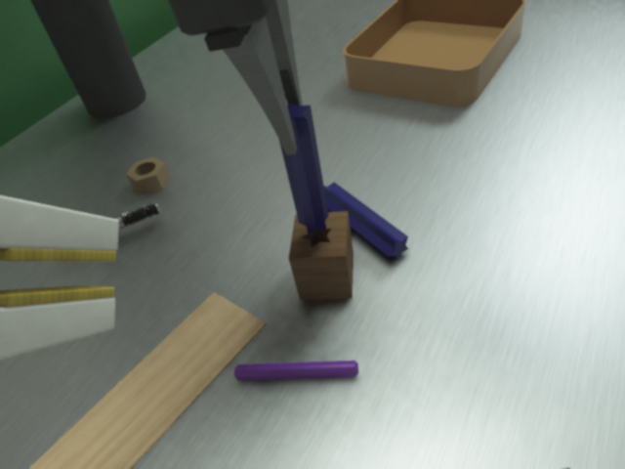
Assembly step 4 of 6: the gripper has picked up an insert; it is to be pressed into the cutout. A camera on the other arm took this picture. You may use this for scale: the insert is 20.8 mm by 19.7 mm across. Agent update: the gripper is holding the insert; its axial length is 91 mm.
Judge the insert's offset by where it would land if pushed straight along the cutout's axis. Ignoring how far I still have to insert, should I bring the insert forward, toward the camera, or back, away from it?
I should bring it forward.

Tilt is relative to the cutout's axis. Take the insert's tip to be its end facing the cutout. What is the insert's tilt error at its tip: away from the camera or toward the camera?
The tip is off by 5.8° away from the camera.
